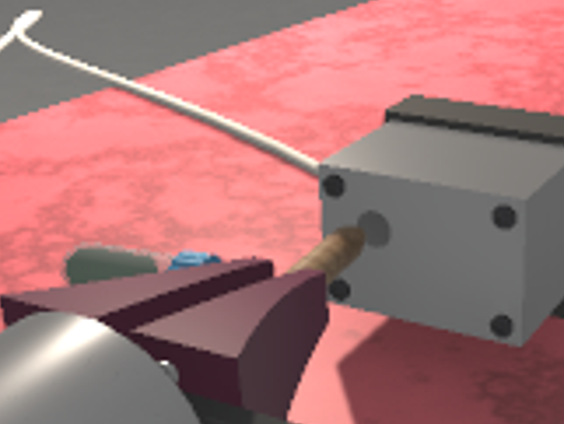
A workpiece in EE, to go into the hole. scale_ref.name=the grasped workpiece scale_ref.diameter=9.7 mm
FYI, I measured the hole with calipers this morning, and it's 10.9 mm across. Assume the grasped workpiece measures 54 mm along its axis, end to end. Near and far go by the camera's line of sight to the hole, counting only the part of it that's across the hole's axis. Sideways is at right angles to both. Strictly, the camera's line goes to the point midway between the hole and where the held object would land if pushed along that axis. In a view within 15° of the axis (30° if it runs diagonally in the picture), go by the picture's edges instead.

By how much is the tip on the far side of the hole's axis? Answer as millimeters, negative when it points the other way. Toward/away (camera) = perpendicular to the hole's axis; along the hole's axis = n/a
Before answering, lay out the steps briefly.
Tip at [356, 235], hole at [373, 229]
Gap along the axis ≈ 2.4 mm
Pushed straight in, it lands at [360, 232]
Its miss has a component of 12.4 px farther from the camera
Scale that way ≈ 2.86 px/mm
Offset = 12.4 / 2.86 = 4.3 mm
Answer: 4.3
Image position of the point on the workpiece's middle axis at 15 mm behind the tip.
[331, 256]
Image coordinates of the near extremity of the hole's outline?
[386, 220]
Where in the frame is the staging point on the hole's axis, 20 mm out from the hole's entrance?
[336, 257]
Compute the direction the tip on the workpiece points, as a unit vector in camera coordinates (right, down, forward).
[0.36, -0.42, 0.83]
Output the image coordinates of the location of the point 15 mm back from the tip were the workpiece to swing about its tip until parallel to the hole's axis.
[327, 255]
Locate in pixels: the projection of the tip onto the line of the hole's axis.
[369, 232]
